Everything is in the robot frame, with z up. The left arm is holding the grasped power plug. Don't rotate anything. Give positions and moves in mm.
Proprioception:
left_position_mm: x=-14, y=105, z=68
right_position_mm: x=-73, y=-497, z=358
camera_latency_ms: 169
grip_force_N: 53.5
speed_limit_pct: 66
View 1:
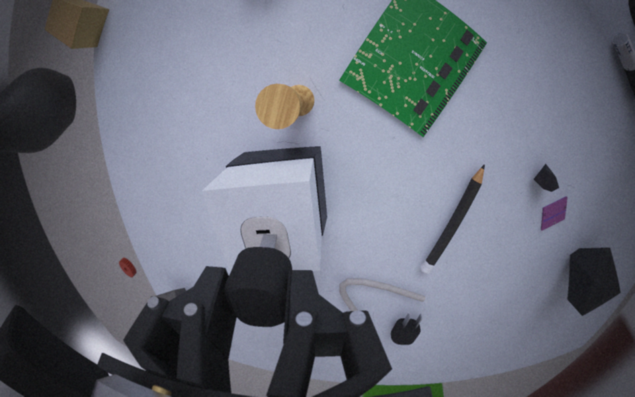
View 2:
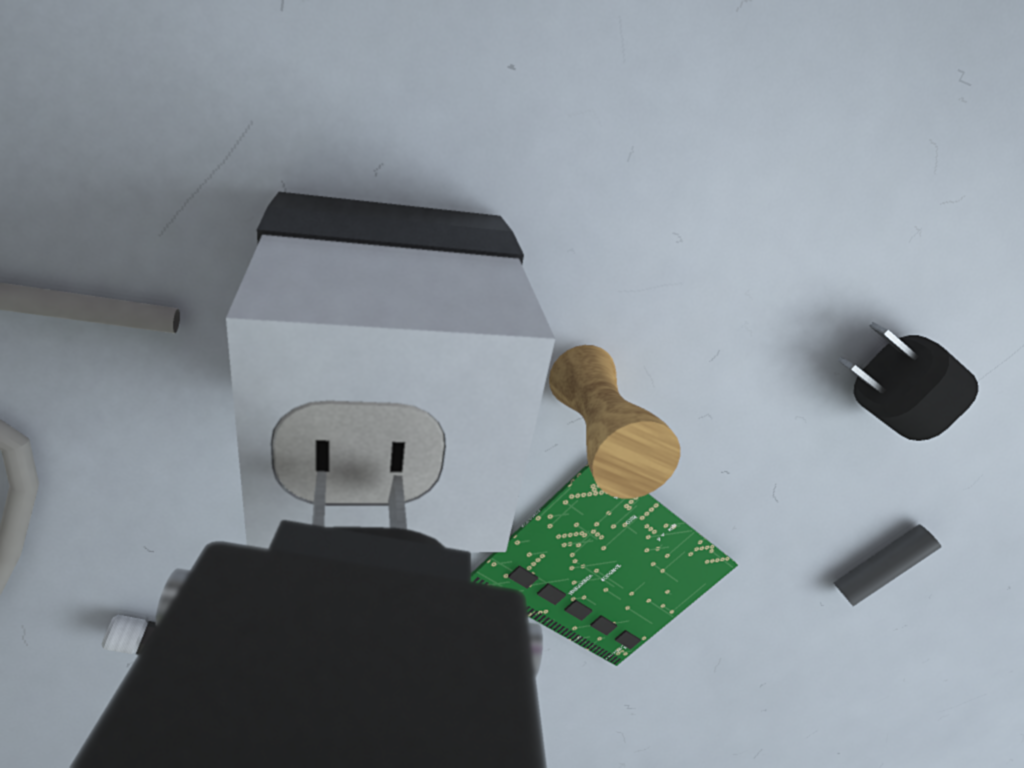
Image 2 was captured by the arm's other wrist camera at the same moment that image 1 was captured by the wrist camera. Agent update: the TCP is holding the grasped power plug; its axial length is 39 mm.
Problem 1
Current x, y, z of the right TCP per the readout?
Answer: x=-73, y=-497, z=358
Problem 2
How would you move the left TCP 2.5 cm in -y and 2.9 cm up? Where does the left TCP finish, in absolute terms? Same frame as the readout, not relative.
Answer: x=-14, y=80, z=97
